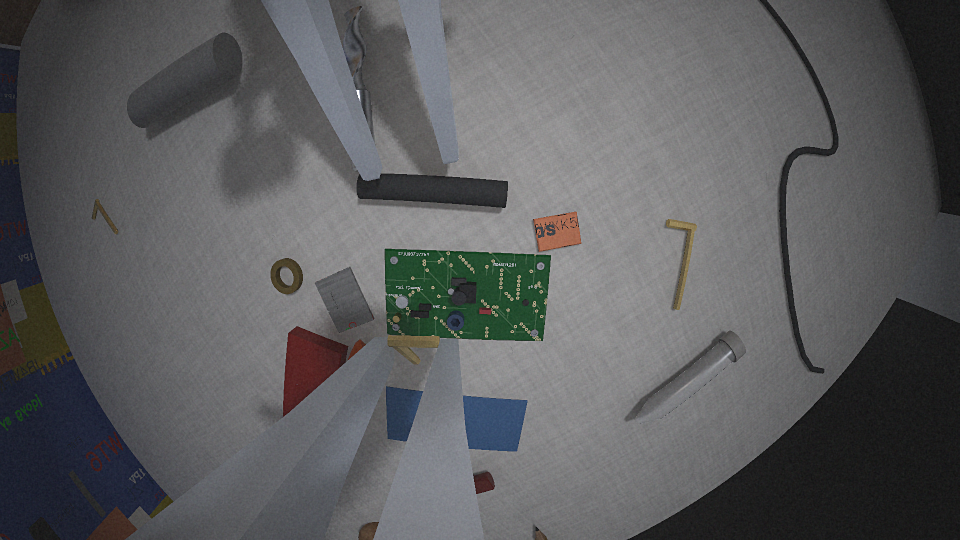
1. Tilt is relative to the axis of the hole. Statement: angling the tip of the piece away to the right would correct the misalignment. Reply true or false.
false
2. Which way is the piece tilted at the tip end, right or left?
Right
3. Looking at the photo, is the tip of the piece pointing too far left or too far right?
It's pointing too far right.
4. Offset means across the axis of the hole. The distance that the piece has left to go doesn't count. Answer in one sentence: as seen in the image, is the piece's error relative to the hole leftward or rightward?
Its error is leftward.
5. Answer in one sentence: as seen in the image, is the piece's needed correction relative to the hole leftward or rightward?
Its needed correction is rightward.
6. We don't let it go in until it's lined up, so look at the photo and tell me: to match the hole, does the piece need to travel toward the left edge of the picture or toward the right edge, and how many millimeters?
Toward the right edge, 13.6 mm
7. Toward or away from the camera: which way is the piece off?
Away from the camera
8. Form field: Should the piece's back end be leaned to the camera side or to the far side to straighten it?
The back end should be leaned 35° to the far side.
